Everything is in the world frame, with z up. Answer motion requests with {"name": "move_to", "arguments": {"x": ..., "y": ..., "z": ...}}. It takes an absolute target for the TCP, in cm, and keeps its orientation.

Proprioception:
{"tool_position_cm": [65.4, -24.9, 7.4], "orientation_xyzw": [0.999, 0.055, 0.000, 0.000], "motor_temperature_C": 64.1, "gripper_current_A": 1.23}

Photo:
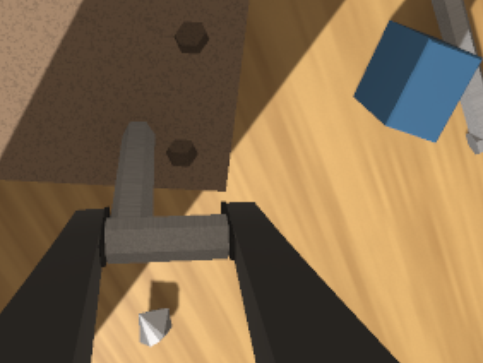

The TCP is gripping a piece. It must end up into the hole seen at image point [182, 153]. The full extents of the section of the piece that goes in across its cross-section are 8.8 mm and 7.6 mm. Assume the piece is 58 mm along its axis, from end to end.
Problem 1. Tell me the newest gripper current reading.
1.23 A
